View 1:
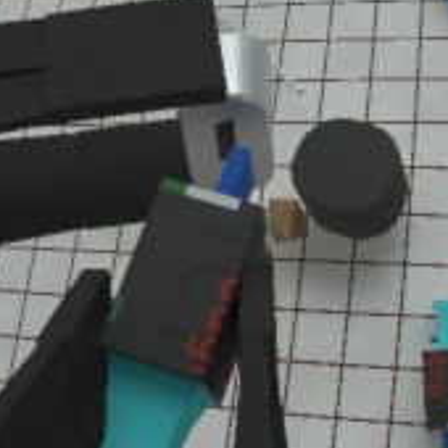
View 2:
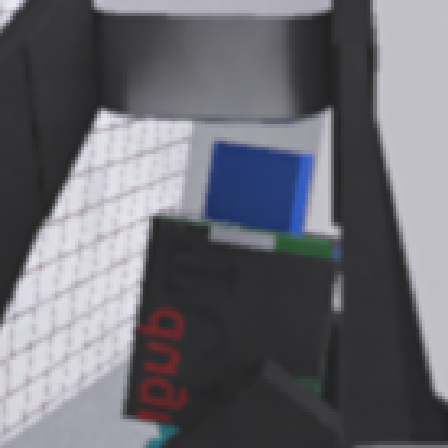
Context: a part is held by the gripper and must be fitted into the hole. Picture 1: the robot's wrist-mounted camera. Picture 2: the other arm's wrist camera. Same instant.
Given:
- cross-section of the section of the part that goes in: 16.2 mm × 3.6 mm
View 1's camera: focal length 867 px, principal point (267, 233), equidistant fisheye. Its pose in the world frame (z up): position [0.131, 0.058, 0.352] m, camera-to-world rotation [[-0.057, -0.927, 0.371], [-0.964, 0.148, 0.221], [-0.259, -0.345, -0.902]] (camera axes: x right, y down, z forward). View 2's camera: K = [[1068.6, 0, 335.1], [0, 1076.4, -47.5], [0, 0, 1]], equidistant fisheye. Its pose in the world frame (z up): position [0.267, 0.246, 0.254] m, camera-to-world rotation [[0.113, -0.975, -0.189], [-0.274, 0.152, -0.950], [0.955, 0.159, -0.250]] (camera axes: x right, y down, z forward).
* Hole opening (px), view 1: (226, 142)
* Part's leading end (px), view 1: (243, 163)
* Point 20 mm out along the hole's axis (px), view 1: (226, 229)
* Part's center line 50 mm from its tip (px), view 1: (151, 408)
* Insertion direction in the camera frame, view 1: [-0.03, -0.88, 0.47]
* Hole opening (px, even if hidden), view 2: (233, 105)
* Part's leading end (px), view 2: (263, 147)
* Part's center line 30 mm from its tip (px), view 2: (235, 335)
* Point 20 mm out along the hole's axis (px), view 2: (236, 227)
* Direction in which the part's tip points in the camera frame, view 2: [0.15, -0.97, 0.19]
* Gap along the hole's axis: 7.8 mm
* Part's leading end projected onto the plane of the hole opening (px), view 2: (262, 99)
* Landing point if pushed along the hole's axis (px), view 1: (243, 130)
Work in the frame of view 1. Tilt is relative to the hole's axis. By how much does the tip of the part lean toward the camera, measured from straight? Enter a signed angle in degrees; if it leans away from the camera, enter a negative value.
9.0°
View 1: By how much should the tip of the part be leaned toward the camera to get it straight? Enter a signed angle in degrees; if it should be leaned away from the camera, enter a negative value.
-9.0°
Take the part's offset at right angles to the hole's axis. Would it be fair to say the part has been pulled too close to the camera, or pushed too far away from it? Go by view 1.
pulled
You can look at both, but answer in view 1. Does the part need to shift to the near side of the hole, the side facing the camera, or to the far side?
far
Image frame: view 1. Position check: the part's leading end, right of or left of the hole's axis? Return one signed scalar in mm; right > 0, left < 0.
3.4
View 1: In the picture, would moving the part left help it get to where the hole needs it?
Yes
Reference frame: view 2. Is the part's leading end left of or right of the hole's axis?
Right
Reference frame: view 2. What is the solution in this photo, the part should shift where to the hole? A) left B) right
A
